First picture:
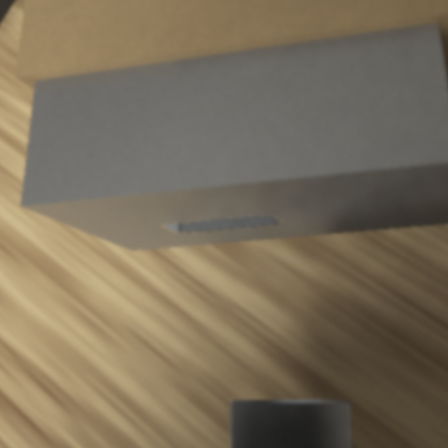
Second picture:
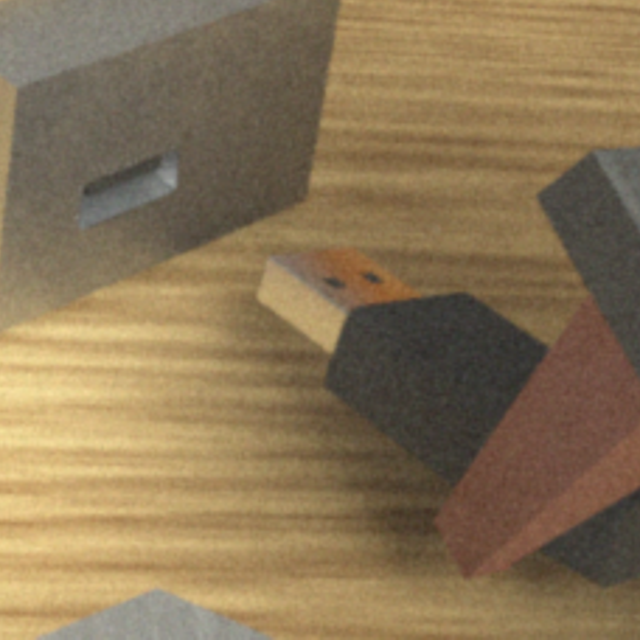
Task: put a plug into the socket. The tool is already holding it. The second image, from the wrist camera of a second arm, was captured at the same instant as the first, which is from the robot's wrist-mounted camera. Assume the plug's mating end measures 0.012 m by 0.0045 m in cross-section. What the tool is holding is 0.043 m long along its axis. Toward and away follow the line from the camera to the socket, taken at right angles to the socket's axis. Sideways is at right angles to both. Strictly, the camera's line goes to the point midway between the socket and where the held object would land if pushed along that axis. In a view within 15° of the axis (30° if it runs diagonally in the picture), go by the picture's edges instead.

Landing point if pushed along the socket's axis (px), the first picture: (280, 221)
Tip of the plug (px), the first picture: (289, 400)
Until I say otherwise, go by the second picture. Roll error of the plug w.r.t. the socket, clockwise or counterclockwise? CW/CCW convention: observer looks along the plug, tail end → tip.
Clockwise
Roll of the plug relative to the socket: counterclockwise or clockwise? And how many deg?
Clockwise, 15°
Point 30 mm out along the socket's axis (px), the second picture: (351, 352)
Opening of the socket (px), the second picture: (129, 188)
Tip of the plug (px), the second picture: (303, 271)
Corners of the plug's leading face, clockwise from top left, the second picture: (267, 255), (352, 245), (338, 287), (253, 298)
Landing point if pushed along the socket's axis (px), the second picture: (177, 180)
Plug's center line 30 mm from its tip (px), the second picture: (547, 446)
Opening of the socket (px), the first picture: (222, 224)
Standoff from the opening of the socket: 18 mm
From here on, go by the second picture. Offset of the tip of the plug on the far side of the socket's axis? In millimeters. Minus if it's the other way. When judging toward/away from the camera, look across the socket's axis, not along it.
6
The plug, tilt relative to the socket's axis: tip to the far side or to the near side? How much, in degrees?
Far side, 2°
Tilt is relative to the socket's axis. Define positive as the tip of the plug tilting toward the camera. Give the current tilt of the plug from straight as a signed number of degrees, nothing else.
-2
